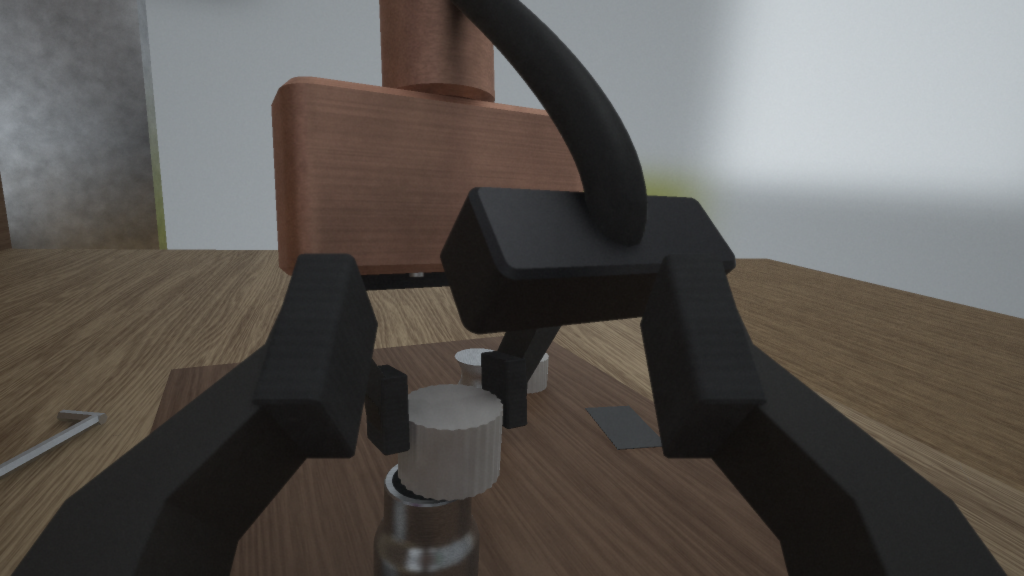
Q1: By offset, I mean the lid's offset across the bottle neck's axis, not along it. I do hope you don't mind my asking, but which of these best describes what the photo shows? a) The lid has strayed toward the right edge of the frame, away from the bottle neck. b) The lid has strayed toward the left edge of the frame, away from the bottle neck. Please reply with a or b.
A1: a

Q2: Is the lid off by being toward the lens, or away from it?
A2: Away from the lens, 4 mm.

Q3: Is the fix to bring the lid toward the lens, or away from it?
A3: Toward the lens, 4 mm.

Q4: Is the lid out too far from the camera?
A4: Yes
